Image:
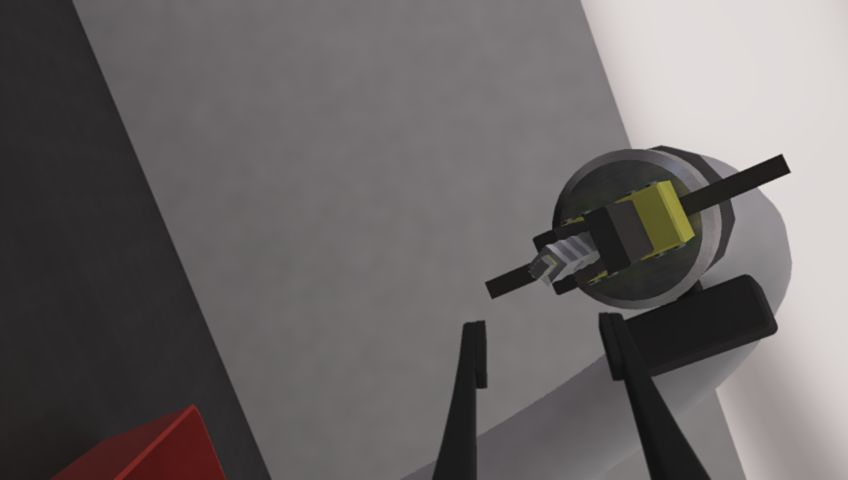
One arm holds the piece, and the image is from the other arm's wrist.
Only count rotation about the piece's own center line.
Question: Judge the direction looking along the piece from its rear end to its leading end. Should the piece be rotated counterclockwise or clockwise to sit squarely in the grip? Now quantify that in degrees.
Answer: 25 degrees counterclockwise
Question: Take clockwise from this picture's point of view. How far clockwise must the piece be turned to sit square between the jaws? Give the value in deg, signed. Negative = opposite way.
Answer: 25
